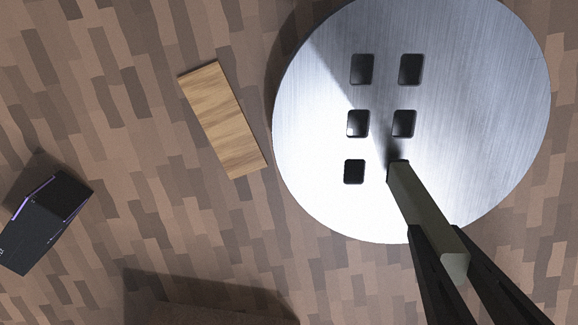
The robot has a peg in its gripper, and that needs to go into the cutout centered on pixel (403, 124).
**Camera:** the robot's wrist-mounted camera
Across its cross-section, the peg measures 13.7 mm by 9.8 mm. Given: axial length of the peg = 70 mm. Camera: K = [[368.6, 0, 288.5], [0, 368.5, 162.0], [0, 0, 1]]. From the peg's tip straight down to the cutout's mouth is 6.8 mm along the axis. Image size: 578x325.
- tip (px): (398, 174)
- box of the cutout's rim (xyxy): [391, 110, 416, 137]
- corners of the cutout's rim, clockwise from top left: (395, 110), (416, 110), (412, 137), (391, 137)
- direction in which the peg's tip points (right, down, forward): [0.01, -0.42, 0.91]
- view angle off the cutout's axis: 25°
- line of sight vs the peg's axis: 31°
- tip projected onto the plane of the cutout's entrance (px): (394, 168)
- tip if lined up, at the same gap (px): (407, 129)
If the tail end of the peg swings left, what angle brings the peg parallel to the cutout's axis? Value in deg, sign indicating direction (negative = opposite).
1
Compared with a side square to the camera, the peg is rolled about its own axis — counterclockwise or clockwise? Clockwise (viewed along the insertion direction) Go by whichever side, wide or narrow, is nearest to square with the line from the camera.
clockwise
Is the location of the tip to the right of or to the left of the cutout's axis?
left
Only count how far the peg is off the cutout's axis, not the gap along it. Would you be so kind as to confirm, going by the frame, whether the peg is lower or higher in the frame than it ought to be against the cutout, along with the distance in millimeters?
Lower, 24.2 mm
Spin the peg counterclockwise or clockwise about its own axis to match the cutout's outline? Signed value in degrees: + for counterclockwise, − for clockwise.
0
